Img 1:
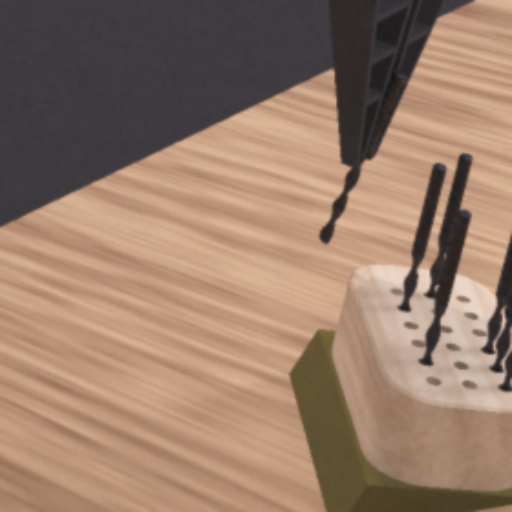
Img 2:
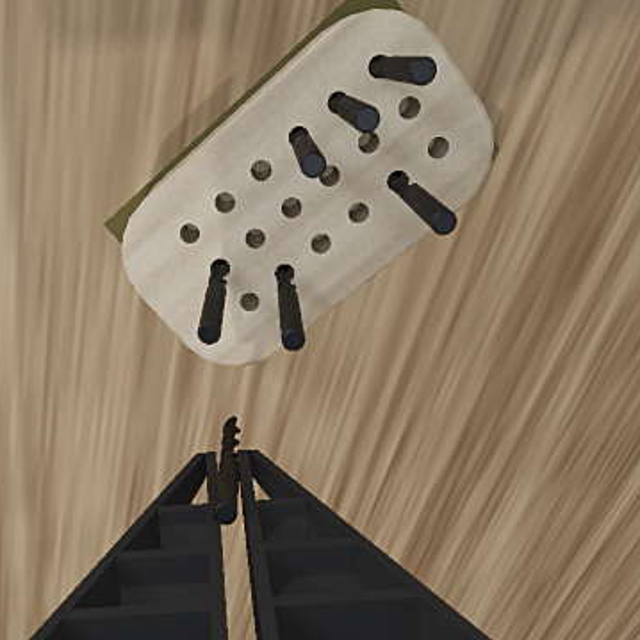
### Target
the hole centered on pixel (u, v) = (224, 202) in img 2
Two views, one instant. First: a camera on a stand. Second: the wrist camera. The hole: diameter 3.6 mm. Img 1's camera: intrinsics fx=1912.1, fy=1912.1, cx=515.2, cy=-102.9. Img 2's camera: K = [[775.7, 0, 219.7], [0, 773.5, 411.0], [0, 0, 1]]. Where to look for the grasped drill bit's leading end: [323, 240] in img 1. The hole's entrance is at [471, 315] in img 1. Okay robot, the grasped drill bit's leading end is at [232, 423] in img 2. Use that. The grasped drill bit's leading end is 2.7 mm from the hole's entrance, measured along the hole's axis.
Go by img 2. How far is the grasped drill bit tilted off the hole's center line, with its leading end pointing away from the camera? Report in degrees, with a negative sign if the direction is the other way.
11.2
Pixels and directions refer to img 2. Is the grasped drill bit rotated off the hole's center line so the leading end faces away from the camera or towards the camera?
away
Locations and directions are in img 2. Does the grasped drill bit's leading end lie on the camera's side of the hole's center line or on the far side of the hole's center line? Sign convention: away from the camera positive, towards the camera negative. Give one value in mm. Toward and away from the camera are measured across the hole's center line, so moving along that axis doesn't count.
41.4
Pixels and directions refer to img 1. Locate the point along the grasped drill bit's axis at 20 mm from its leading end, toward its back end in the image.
[354, 172]
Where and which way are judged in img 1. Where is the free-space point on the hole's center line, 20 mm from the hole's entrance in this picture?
[491, 239]
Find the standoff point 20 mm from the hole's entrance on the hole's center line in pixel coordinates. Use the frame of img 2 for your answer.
[219, 225]
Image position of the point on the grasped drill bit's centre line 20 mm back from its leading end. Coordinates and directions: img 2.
[229, 453]
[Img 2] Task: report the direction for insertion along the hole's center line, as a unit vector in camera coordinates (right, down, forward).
[0.04, -0.42, 0.91]
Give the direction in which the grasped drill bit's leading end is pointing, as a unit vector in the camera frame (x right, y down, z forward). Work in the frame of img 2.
[0.03, -0.23, 0.97]
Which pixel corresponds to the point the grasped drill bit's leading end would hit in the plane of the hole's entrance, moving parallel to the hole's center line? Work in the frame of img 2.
[232, 417]
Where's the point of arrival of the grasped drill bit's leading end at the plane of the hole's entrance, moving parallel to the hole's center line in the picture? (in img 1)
[320, 250]
